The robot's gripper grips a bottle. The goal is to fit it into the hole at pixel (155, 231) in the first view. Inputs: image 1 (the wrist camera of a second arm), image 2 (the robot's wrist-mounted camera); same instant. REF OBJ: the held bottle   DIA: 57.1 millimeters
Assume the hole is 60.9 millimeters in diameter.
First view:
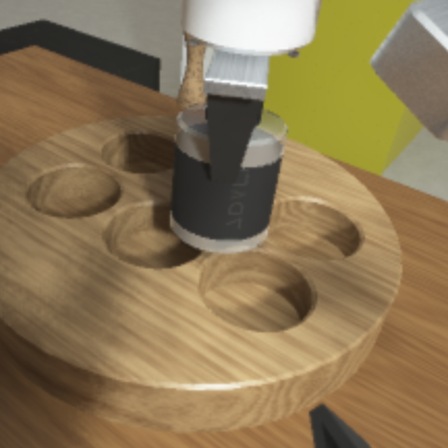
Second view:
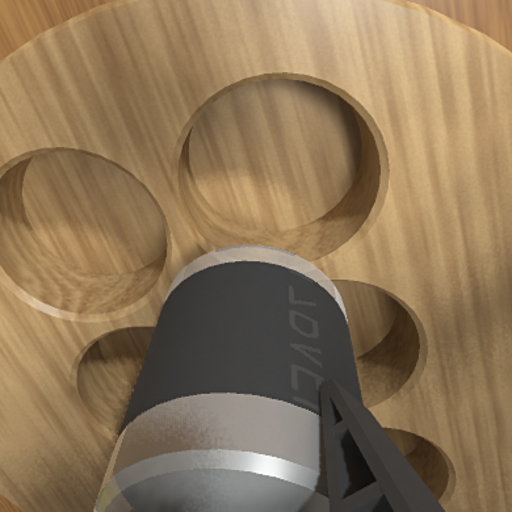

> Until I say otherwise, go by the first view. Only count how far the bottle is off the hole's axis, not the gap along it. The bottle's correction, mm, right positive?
-36 mm

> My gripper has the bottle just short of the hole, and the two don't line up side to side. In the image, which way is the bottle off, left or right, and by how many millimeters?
Right, 36 mm

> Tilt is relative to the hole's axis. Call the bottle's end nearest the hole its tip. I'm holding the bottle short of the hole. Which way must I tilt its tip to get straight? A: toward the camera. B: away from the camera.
B
